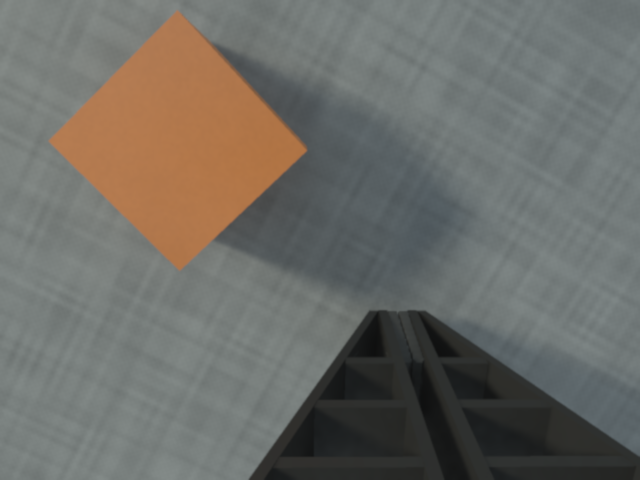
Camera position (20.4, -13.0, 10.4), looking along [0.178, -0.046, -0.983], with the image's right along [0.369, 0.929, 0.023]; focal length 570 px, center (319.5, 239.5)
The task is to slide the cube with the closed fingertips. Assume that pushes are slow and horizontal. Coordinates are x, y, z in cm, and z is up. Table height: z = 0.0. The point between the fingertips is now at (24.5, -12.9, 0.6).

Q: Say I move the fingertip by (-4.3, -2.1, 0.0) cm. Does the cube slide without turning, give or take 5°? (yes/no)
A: no
